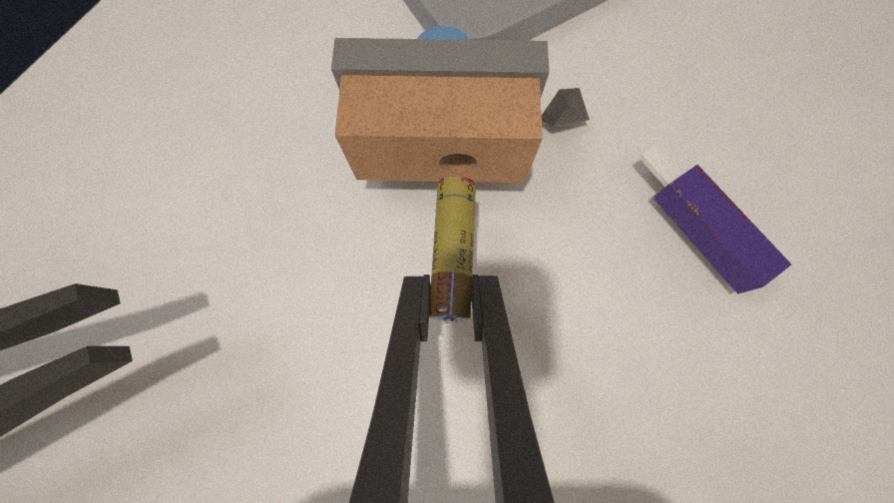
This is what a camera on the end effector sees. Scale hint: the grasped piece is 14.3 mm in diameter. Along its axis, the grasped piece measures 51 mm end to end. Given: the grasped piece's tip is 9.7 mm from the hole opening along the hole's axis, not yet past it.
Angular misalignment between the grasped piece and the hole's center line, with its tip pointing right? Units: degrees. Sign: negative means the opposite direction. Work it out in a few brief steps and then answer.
Tip at (456, 183)
50 mm back along its center line: (449, 318)
If it were straight, that would be at (454, 319)
The difference has a component of 5.2 px left
At about 2.96 px/mm, that's 5.2 / 2.96 = 1.8 mm
Its back end leans asin(1.8 / 50) = 2° that way, so its tip points right
Answer: +2
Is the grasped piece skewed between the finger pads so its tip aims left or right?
right
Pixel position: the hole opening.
(458, 163)
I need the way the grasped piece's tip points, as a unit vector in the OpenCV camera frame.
[0.05, -0.96, 0.27]
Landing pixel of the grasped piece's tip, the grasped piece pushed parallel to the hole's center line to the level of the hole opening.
(457, 160)
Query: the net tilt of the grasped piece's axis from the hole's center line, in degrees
2
